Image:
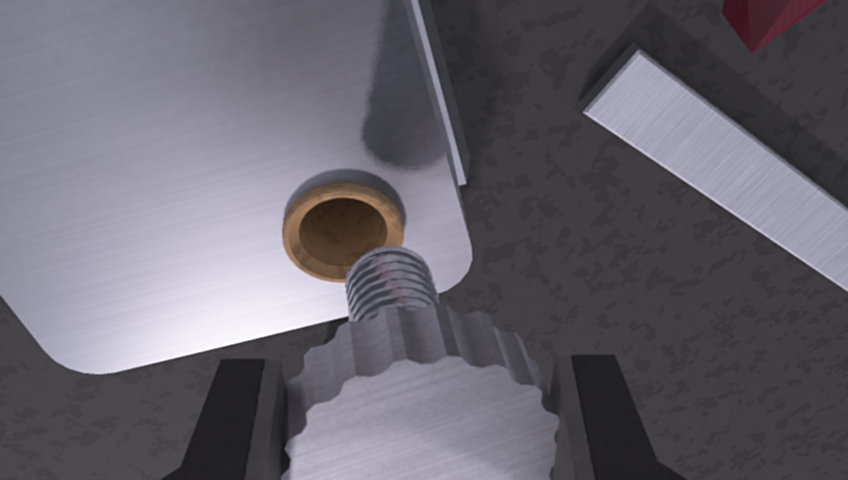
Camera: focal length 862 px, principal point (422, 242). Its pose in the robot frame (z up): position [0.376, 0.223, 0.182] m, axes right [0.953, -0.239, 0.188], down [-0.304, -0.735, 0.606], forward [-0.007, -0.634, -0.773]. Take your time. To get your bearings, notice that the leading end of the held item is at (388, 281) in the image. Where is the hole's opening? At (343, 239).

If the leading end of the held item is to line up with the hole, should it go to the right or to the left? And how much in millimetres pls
left, 7.7 mm
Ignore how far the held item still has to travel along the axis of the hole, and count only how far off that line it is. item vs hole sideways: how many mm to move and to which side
7.7 mm, left
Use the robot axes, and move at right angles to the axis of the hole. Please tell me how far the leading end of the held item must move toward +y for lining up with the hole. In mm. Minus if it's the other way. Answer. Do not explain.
+4.6
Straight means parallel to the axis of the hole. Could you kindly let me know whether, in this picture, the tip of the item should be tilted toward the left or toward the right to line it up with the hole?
The tip should be tilted toward the right.
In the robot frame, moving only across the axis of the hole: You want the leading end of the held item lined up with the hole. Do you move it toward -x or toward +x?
-x
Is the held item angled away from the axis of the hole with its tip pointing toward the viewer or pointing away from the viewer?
away
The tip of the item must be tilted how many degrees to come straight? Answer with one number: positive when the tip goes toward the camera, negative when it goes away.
+7°
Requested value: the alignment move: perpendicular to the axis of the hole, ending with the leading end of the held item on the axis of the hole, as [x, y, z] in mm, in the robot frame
[-6.8, 4.6, -0.7]
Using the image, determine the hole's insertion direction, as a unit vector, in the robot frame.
[0.10, 0.00, -0.99]
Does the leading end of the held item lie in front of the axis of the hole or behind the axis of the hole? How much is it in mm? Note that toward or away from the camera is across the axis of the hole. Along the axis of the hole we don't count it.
behind, 2.8 mm
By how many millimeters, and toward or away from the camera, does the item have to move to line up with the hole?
2.8 mm toward the camera.
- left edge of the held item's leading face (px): (348, 284)
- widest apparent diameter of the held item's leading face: 81 px
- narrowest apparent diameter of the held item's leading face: 66 px
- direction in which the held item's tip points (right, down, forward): [-0.14, -0.53, 0.84]
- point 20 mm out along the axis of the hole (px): (345, 315)
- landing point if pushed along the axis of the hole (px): (385, 248)
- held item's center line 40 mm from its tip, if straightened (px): (404, 468)
